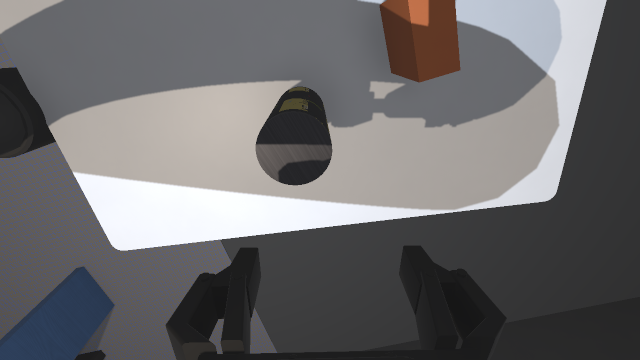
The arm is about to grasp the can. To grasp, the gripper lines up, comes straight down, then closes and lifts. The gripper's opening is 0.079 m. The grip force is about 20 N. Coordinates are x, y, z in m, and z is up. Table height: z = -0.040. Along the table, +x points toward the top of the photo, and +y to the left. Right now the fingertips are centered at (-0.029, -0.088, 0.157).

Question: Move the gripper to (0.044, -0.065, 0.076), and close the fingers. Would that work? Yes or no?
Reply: No
